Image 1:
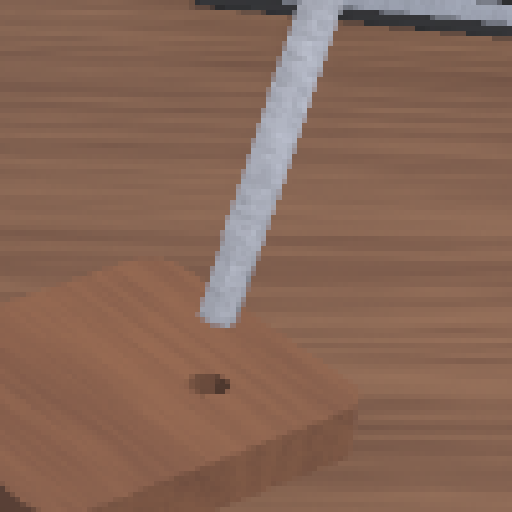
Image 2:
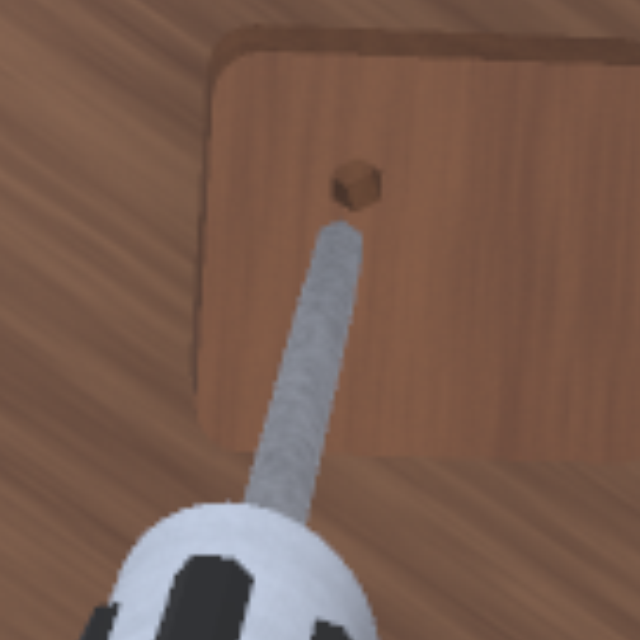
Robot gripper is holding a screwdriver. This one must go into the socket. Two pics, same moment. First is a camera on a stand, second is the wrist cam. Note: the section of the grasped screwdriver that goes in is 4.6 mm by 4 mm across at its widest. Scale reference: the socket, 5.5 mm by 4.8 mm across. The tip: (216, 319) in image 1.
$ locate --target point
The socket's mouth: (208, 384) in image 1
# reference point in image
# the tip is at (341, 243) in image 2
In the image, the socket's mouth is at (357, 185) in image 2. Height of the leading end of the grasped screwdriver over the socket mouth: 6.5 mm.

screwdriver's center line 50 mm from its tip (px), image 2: (256, 586)
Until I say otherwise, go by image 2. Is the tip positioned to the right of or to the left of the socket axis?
left
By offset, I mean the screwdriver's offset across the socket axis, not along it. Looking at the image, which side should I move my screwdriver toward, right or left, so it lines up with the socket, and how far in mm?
Right, 3.1 mm
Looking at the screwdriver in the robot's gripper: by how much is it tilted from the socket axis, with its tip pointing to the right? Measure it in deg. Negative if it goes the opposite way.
14
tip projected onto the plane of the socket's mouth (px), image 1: (211, 368)
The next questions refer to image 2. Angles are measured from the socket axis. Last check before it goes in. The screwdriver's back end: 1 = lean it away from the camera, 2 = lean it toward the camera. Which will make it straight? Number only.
1
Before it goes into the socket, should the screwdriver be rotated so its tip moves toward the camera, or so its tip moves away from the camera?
It should be rotated so its tip moves toward the camera.
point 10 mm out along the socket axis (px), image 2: (375, 237)
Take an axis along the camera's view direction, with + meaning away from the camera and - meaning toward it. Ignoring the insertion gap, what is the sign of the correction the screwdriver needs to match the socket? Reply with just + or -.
-
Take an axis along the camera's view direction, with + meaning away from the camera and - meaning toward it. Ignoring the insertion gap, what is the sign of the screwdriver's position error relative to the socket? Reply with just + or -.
+
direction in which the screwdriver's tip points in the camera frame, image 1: [-0.30, 0.91, 0.29]
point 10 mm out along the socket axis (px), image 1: (216, 308)
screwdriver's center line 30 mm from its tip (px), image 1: (296, 77)
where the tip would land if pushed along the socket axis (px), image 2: (330, 209)
